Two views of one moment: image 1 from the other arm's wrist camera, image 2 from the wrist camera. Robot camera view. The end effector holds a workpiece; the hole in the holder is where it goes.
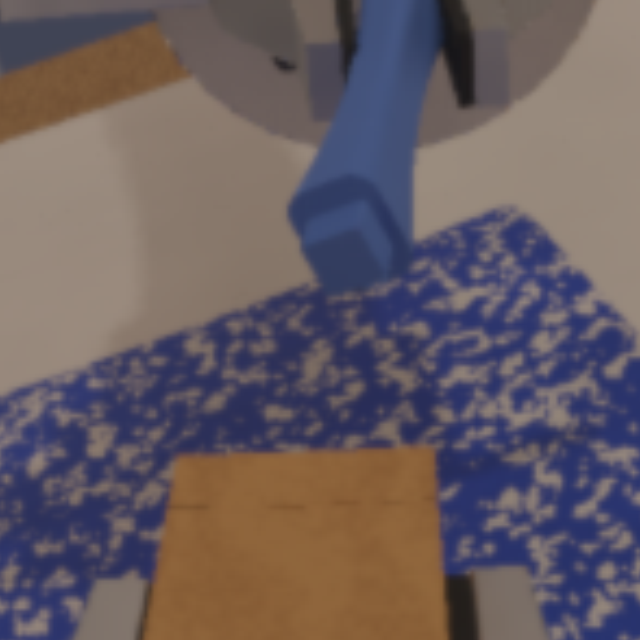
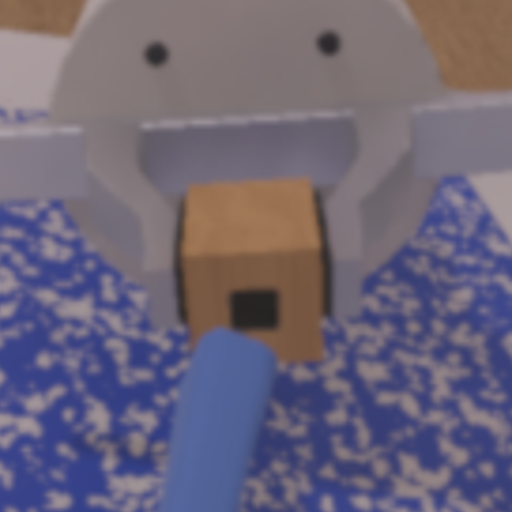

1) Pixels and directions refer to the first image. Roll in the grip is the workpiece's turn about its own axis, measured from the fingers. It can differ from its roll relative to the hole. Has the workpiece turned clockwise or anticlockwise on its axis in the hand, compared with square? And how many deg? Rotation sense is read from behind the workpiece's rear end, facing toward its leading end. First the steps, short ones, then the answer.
Across its leading end, its midline runs from (312, 274) to (374, 252)
Square in the fingers, that would run from (308, 263) to (378, 264)
So it's rolled about 23° clockwise
Answer: 23° clockwise
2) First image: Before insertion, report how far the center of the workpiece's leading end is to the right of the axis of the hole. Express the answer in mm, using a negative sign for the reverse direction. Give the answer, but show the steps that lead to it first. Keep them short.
Leading end at (343, 263), hole at (315, 541)
Gap along the axis ≈ 26.5 mm
Pushed straight in, it lands at (339, 445)
Its miss has a component of 20.5 px to the right
Scale that way ≈ 12.72 px/mm
Offset = 20.5 / 12.72 = 1.6 mm
Answer: 1.6
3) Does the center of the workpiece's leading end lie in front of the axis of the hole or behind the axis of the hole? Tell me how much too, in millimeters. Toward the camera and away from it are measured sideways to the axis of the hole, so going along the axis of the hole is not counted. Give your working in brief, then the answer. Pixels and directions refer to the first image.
The first image: leading end at (343, 263), hole at (315, 541)
The second image: leading end at (232, 354), hole at (254, 310)
Let g be the gap along the axis, d the offset away from the first image's camera, and s the offset to the right in the first image
s ≈ 1.6 mm
In the first image it looks 26.3 mm out along the axis: 0.71 g - 0.71 d + 0.01 s = 26.3
In the second image it looks 5.3 mm out along the axis: 0.53 g + 0.84 d + 0.1 s = 5.3
Solving: g = 26.5 mm, d = -10.6 mm
Answer: 10.6 mm in front
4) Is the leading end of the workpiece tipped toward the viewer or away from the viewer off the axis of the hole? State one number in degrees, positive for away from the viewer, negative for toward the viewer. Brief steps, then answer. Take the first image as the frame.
Leading end at (343, 263)
50 mm back along its center line: (394, 55)
If it were straight, that would be at (347, 57)
The difference has a component of 5.2 px toward the viewer
At about 7.08 px/mm, that's 5.2 / 7.08 = 0.7 mm
Its rear end leans asin(0.7 / 50) = 1° that way, so its leading end points away from the viewer
Answer: 1
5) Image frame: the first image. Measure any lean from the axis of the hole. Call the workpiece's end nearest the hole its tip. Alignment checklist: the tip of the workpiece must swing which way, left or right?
right
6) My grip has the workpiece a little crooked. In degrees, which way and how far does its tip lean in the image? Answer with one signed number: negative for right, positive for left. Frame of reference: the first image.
7°
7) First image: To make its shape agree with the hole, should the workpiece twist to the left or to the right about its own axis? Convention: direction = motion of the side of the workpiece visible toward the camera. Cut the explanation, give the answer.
right
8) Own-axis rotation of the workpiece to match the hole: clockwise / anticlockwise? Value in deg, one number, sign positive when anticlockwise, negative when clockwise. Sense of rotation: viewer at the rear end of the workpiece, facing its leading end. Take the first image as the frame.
23
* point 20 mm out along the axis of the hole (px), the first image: (321, 393)
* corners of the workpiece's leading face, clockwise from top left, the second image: (216, 324), (267, 343), (248, 383), (198, 365)
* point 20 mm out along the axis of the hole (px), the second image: (257, 390)
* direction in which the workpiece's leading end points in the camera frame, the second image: [0.16, -0.32, 0.94]
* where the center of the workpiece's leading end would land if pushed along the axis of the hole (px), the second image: (232, 250)
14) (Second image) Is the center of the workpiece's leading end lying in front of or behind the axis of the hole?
in front
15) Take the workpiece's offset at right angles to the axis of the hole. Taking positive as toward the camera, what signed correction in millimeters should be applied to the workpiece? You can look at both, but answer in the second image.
-10.3 mm
